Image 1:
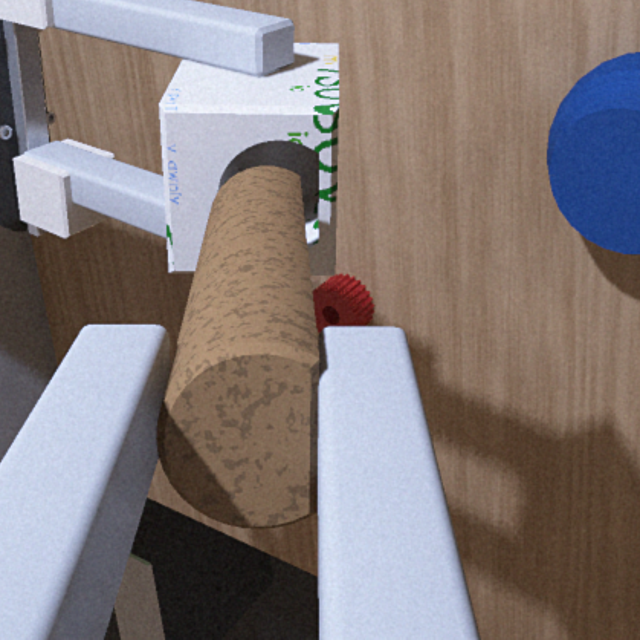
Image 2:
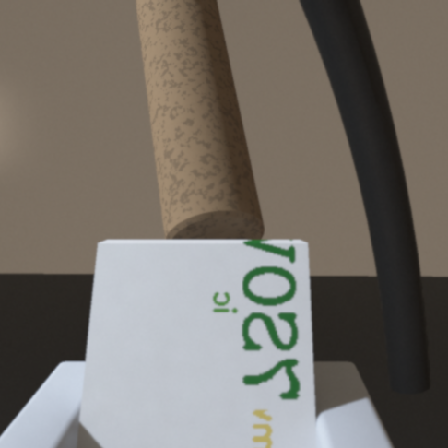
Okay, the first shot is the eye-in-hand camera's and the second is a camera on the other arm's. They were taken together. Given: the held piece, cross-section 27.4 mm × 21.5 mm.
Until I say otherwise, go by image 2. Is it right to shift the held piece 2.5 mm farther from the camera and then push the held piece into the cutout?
No. Tilt the held piece's back end 9° right and 4° closer to the camera, pivoting on its tip. Then make that move, and slide it straight in.
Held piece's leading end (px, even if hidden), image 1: (266, 220)
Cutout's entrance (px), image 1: (279, 198)
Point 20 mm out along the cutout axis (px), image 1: (275, 234)
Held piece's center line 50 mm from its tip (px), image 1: (264, 295)
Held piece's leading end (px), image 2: (216, 241)
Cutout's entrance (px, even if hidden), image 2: (213, 283)
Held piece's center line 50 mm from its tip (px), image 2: (192, 100)
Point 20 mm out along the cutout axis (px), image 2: (214, 216)
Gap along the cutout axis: 11.3 mm
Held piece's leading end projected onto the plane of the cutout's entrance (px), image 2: (215, 279)
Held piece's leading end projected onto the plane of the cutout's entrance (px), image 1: (269, 201)
